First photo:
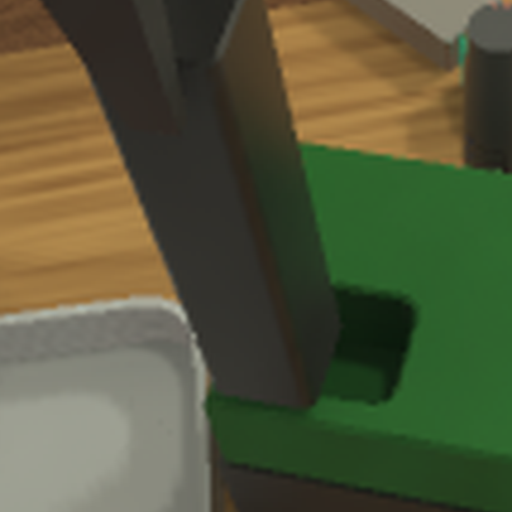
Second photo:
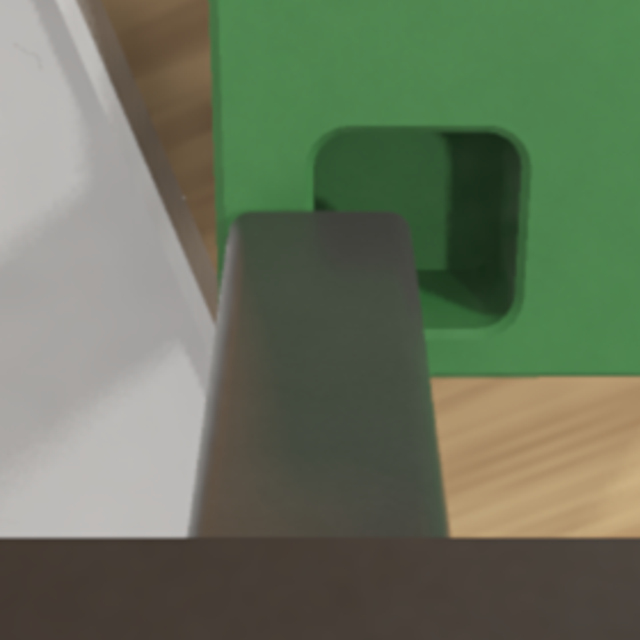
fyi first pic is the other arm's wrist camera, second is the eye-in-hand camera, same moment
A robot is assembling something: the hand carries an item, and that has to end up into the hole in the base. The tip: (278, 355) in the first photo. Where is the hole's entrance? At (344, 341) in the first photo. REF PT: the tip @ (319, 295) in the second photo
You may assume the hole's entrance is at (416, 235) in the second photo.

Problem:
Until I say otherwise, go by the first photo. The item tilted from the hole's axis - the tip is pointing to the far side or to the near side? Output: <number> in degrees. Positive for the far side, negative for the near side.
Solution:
+0.3

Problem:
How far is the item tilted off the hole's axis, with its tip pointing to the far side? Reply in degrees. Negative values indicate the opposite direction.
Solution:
+0.3

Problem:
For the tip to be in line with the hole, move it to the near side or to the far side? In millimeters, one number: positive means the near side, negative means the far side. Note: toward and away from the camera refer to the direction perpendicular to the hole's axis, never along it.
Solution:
-0.4
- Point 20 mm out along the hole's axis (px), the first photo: (332, 285)
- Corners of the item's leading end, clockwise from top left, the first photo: (245, 304), (340, 321), (312, 409), (214, 390)
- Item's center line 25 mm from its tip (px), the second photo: (319, 381)
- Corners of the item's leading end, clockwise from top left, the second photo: (234, 215), (405, 215), (401, 372), (238, 372)
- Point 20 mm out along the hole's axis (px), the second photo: (425, 296)
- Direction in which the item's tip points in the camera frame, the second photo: [0.00, -0.49, 0.87]
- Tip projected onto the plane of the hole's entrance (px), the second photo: (319, 289)
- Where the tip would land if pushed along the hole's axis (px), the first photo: (279, 360)
